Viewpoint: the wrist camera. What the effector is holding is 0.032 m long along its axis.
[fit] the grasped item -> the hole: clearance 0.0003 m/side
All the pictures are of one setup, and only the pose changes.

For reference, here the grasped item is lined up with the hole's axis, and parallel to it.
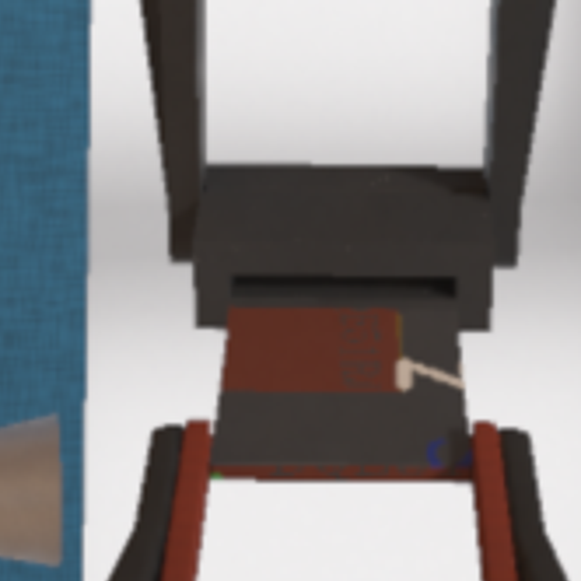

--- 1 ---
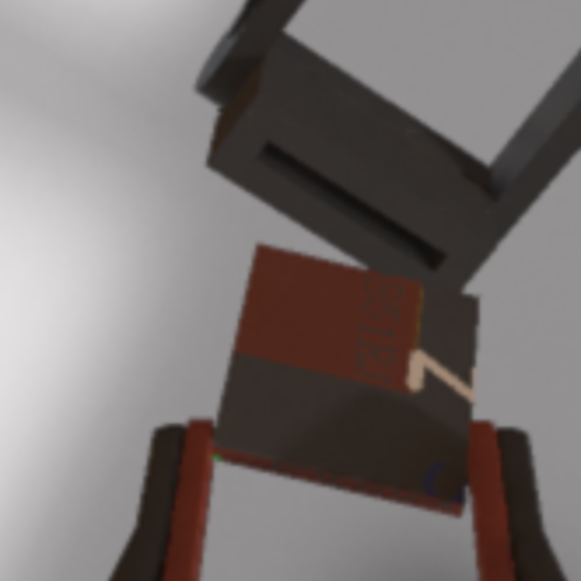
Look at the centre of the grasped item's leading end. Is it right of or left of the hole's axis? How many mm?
2.0 mm right
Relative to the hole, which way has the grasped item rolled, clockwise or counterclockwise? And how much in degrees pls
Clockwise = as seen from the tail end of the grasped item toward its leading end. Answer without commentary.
21° counterclockwise
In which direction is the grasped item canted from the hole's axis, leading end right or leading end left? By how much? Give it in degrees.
3° right
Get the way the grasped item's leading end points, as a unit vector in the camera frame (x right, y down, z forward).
[0.07, -0.53, 0.85]

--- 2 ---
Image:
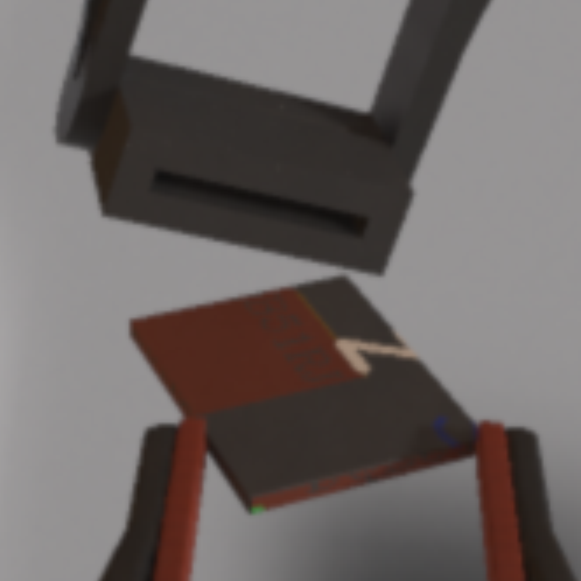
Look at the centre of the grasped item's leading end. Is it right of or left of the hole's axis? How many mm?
5.7 mm left
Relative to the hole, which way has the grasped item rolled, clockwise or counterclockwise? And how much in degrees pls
18° counterclockwise
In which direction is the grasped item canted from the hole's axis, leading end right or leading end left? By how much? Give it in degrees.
11° left
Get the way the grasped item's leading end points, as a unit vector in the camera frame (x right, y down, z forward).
[-0.44, -0.43, 0.79]

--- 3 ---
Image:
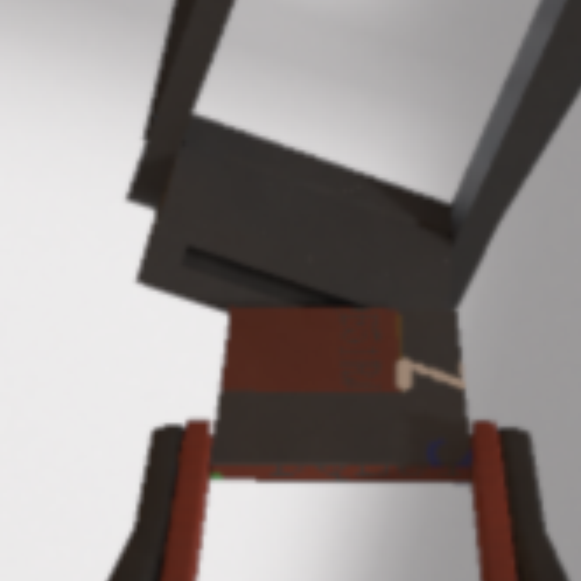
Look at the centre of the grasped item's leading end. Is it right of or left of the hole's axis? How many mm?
5.8 mm right
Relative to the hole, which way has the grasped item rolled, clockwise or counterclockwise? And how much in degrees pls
20° counterclockwise
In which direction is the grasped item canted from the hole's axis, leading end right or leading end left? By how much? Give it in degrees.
2° left
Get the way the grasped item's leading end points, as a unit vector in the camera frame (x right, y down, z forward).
[-0.02, -0.36, 0.93]

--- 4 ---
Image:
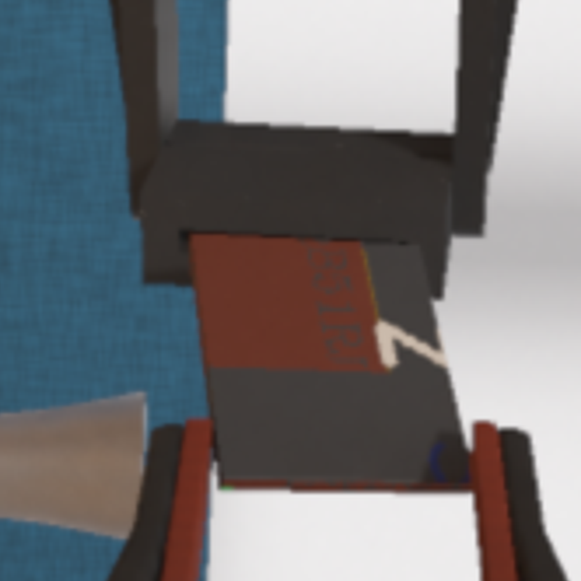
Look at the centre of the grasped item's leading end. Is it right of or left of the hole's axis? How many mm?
1.2 mm right
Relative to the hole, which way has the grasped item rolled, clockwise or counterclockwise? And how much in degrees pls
11° clockwise
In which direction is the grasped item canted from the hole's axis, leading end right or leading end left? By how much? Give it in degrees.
19° left
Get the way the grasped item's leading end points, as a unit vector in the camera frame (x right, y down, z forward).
[-0.17, -0.65, 0.74]

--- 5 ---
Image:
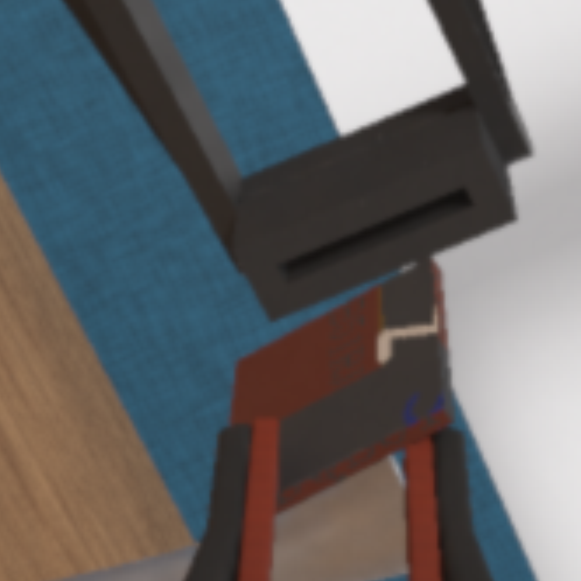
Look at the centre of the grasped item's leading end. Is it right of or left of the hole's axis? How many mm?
4.1 mm left
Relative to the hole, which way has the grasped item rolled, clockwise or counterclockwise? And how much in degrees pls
6° counterclockwise
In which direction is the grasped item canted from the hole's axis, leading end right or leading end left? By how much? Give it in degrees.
0°
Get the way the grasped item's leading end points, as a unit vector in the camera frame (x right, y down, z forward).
[-0.03, -0.37, 0.93]

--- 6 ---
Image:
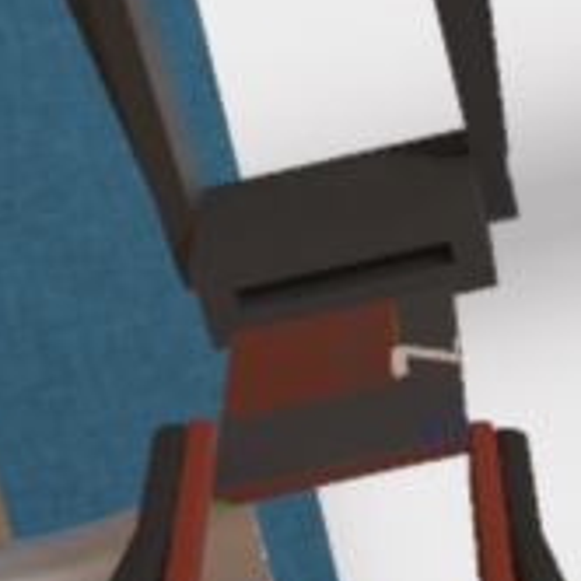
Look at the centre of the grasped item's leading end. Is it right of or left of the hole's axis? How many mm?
0.0 mm
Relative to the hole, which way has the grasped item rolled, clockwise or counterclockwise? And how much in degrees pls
0°
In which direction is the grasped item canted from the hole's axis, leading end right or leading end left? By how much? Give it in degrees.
0°
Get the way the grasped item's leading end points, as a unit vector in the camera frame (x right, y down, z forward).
[-0.03, -0.36, 0.93]

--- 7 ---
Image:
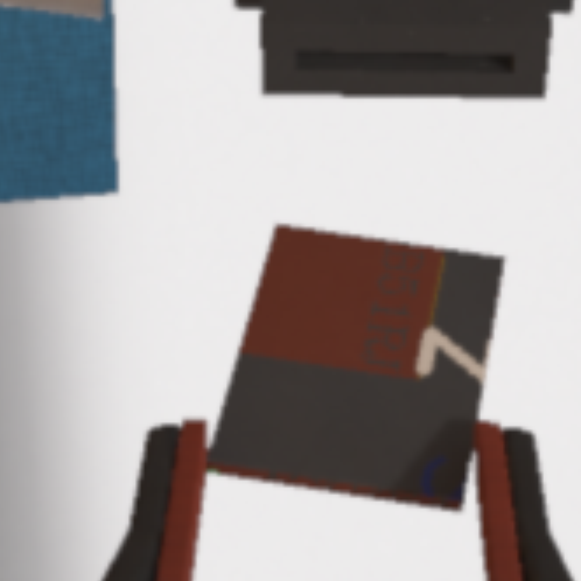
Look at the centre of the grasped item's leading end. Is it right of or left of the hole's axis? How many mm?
1.9 mm left
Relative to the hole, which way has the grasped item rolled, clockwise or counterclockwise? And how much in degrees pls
1° clockwise
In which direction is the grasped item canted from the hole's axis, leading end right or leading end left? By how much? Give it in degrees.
10° right
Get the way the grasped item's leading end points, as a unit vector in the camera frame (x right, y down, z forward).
[0.15, -0.65, 0.74]
